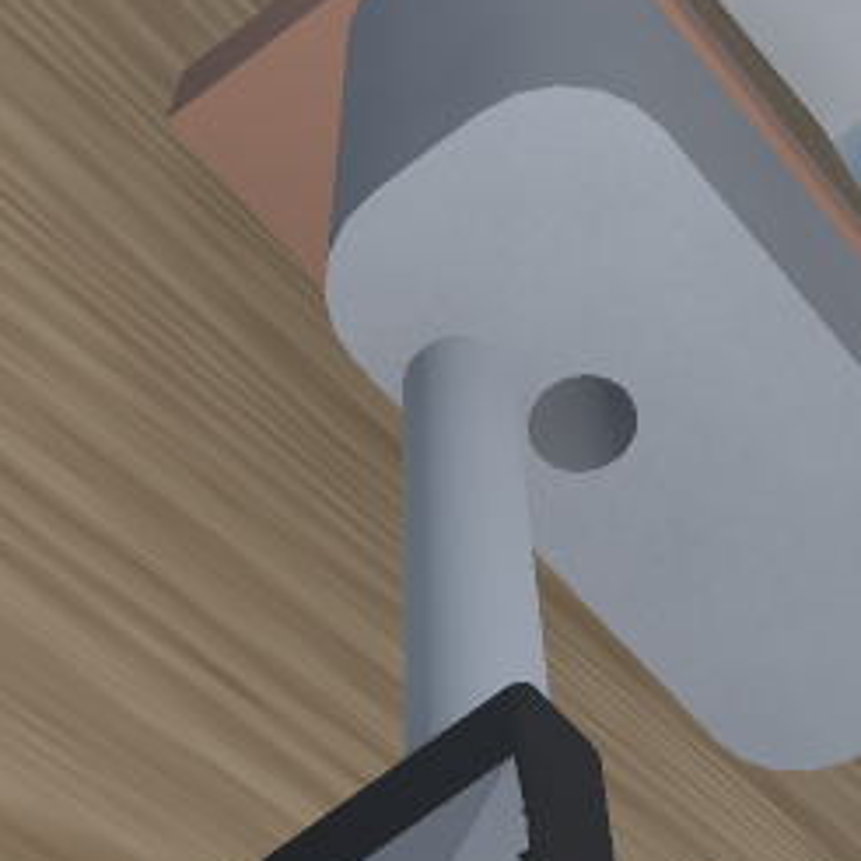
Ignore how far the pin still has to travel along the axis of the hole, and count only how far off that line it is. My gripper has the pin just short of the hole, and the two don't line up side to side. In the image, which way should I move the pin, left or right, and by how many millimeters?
Right, 10.3 mm

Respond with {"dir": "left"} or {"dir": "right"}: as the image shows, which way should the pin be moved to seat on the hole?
{"dir": "right"}

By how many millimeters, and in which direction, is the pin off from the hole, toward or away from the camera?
5.7 mm toward the camera

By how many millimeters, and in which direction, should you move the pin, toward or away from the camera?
5.7 mm away from the camera

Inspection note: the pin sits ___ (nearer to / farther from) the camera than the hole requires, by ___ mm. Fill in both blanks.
Nearer to, 5.7 mm
